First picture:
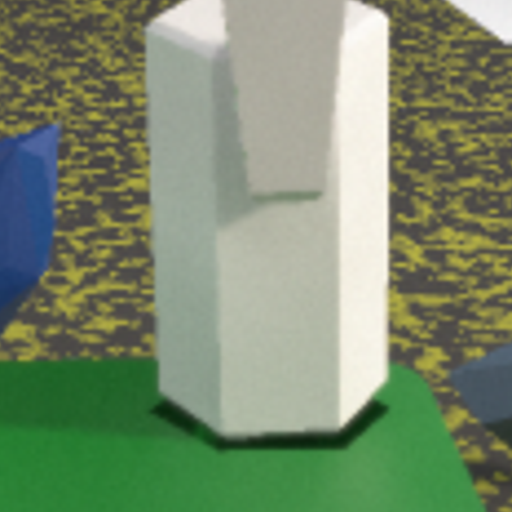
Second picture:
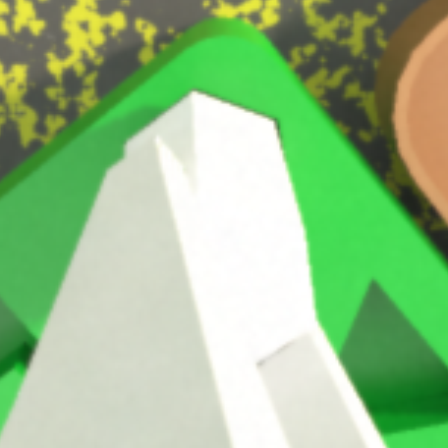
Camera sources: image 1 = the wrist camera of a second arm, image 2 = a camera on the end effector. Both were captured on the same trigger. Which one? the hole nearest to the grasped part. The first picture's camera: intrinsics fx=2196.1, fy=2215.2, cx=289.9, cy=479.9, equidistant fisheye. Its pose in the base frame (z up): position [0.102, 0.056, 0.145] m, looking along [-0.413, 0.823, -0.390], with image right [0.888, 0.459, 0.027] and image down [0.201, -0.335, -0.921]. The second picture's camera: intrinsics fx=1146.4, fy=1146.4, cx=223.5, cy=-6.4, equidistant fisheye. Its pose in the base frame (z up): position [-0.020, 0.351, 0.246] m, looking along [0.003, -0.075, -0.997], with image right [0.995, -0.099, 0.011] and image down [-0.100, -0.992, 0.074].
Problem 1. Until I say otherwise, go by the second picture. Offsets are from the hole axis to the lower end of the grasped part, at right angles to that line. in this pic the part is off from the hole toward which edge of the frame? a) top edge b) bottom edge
a

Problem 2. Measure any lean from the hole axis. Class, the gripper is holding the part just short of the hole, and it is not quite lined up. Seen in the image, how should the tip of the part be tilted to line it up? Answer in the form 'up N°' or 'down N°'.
down 7°

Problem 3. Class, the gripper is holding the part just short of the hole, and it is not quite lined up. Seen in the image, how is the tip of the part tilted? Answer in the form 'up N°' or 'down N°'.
up 7°

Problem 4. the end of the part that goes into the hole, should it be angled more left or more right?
right

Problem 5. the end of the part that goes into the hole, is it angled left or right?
left

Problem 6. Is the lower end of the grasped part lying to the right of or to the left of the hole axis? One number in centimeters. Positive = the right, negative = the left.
-0.1
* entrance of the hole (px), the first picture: [270, 409]
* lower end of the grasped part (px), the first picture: [273, 392]
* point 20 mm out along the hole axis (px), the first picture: [274, 267]
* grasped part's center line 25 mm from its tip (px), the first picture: [270, 221]
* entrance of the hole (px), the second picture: [208, 174]
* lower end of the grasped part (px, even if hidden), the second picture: [205, 169]
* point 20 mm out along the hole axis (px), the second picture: [208, 201]
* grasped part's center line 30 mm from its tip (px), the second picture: [210, 233]
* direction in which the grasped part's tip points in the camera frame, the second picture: [-0.04, -0.19, 0.98]
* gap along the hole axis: 0.2 cm
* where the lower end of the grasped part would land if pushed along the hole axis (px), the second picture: [205, 167]
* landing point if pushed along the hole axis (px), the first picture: [272, 405]

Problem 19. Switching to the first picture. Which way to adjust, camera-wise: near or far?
Near.

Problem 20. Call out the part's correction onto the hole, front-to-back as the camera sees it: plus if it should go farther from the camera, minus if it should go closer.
-1 mm
